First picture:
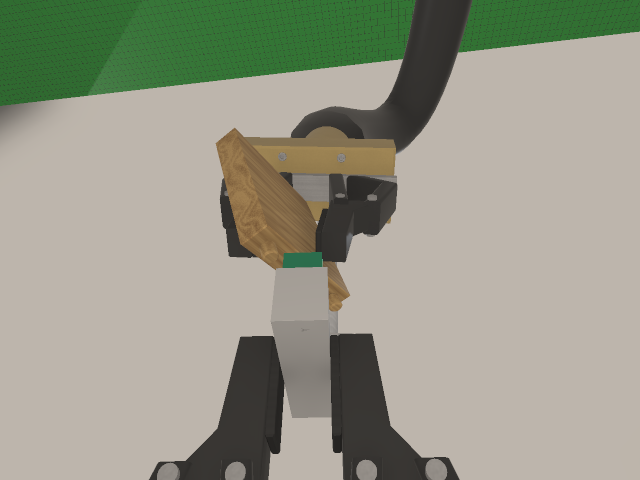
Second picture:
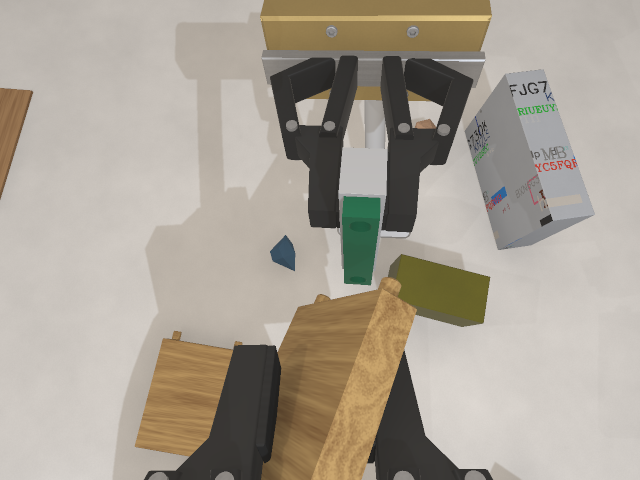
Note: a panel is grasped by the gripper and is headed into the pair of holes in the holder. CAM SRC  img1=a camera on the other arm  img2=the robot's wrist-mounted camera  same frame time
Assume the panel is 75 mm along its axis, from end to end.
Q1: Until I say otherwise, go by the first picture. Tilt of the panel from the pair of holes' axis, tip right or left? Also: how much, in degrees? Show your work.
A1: Tip at [307, 285]
50 mm back along its center line: [276, 204]
If it were straight, that would be at [309, 199]
The difference has a component of 33.1 px left
At about 2.21 px/mm, that's 33.1 / 2.21 = 15.0 mm
Its rear end leans asin(15.0 / 50) = 17° that way, so its tip points right
Answer: 17° right
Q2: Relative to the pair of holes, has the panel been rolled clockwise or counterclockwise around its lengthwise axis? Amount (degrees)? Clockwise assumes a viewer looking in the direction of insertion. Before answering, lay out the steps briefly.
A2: Across its tip, its midline runs from [301, 289] to [313, 281]
Matched to the pair of holes, that would run from [299, 287] to [314, 283]
So it's rolled about 31° clockwise
Answer: 31° clockwise
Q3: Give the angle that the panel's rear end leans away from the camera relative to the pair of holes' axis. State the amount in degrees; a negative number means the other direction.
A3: +1
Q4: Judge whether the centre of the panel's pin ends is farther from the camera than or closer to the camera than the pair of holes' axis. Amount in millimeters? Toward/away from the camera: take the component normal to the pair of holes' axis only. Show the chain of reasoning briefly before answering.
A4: Tip at [307, 285], pair of holes at [308, 309]
Gap along the axis ≈ 13.8 mm
Pushed straight in, it lands at [306, 317]
Its miss has a component of 8.2 px farther from the camera
Scale that way ≈ 1.75 px/mm
Offset = 8.2 / 1.75 = 4.7 mm
Answer: 4.7 mm farther
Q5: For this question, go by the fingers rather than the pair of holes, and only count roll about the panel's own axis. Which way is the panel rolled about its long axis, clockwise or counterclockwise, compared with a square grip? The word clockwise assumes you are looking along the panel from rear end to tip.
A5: Clockwise
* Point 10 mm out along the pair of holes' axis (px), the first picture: [309, 285]
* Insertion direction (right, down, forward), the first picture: [0.00, 0.70, -0.72]
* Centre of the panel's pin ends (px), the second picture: [353, 290]
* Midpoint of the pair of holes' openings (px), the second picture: [358, 256]
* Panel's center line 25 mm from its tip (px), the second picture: [323, 364]
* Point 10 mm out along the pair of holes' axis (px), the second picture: [357, 284]
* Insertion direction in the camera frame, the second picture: [0.10, -0.89, 0.44]
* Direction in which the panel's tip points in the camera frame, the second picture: [0.39, -0.83, 0.39]
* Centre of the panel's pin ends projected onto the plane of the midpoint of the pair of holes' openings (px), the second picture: [355, 251]
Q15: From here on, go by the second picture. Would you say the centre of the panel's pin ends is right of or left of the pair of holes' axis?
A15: Left
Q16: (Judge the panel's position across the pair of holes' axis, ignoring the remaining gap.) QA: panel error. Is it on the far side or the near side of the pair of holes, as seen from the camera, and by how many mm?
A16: Near side, 4.6 mm
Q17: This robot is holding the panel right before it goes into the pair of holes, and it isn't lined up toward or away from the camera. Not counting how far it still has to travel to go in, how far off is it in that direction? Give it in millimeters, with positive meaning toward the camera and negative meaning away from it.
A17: +4.6 mm
